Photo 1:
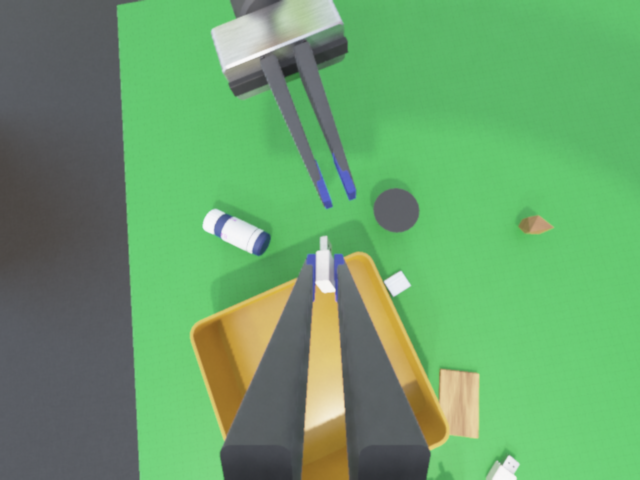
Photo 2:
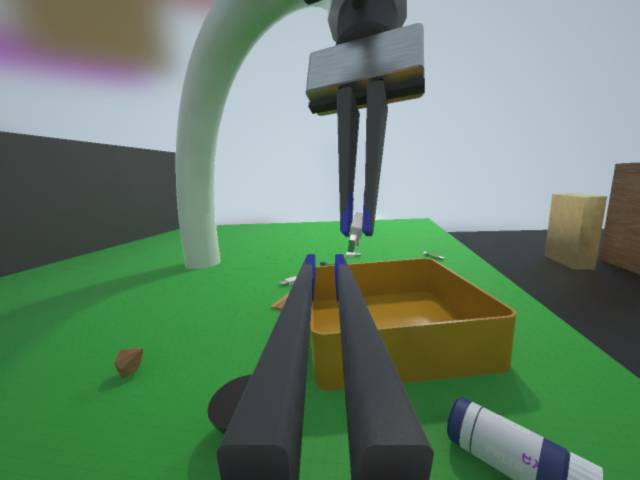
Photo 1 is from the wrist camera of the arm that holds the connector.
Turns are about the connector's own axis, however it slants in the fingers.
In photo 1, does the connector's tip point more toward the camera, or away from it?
away
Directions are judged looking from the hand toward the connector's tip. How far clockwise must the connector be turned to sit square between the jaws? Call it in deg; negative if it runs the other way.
16
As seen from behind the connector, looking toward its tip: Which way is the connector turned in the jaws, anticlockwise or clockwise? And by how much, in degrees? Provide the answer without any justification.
anticlockwise, 16°
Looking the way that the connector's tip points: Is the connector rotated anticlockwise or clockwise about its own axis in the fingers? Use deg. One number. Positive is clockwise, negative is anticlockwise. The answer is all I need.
-16
